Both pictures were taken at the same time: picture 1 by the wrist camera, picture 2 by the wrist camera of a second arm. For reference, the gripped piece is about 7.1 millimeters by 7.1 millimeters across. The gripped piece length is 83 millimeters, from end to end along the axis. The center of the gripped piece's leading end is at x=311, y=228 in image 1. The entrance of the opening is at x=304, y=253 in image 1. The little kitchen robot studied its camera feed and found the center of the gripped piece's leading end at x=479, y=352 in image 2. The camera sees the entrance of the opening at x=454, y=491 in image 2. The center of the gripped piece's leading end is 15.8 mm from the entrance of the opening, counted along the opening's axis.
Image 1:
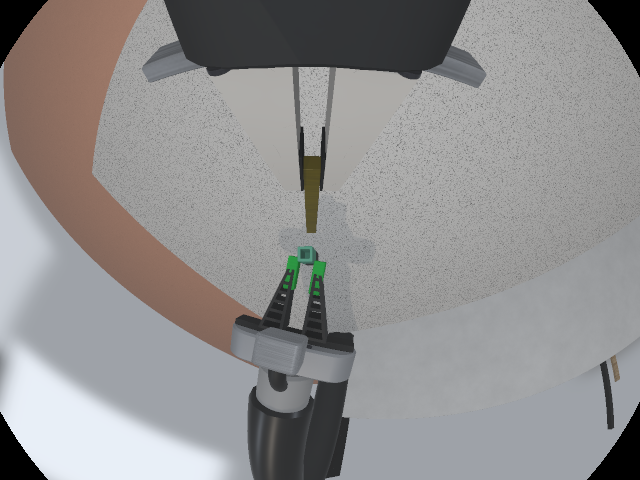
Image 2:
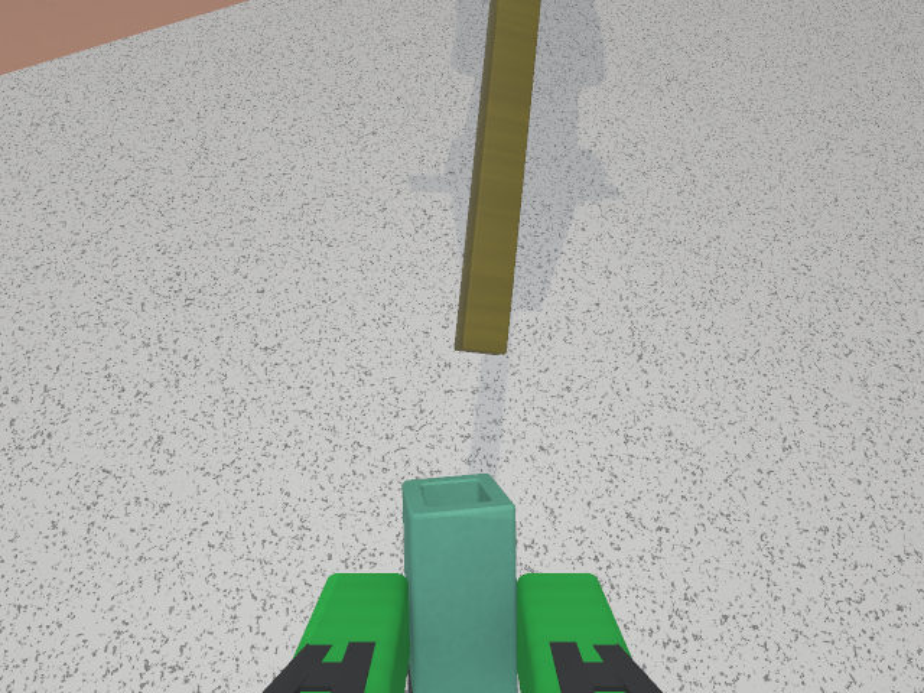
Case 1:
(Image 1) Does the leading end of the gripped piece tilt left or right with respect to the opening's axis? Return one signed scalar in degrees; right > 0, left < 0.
-8
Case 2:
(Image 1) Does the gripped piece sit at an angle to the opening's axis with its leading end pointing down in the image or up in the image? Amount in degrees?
5° down
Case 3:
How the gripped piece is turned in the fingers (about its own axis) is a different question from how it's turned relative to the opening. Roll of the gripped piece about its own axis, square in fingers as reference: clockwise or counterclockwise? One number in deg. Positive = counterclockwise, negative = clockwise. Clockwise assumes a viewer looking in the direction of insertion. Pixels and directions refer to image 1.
0
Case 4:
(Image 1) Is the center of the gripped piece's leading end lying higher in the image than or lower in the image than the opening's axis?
Higher
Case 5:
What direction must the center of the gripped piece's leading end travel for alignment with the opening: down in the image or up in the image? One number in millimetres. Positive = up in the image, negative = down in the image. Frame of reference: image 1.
-16.5
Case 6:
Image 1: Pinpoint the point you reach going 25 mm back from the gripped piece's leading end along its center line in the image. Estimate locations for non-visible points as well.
x=311, y=216
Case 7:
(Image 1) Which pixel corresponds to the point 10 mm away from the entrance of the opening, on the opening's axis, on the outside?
x=302, y=252
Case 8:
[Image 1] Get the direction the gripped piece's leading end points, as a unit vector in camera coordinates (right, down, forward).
[-0.03, 0.28, 0.96]
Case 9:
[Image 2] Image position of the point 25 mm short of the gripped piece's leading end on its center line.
x=494, y=197
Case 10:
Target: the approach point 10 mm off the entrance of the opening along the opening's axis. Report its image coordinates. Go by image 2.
x=453, y=411
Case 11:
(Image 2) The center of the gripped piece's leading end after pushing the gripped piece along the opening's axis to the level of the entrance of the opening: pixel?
x=481, y=451
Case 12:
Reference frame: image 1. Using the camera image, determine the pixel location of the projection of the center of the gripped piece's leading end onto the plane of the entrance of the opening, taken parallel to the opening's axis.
x=314, y=233
